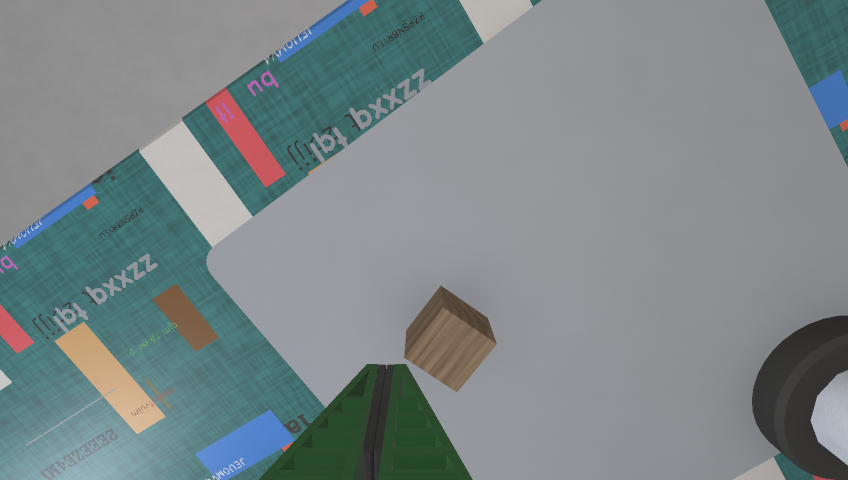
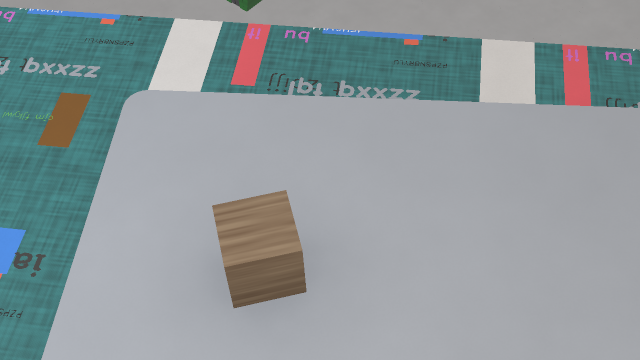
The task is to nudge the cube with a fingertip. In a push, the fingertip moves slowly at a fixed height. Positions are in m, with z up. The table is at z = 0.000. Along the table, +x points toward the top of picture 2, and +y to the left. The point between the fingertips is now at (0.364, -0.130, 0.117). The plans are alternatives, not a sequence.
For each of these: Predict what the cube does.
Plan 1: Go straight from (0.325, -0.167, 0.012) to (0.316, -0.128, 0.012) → It slides, and turns clockwise by about 35° (seen from above).
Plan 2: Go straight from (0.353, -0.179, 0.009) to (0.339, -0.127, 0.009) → It slides, and turns counterclockwise by about 40° (seen from above).
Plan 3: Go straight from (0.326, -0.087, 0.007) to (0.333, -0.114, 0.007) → It slides, and turns clockwise by about 30° (seen from above).
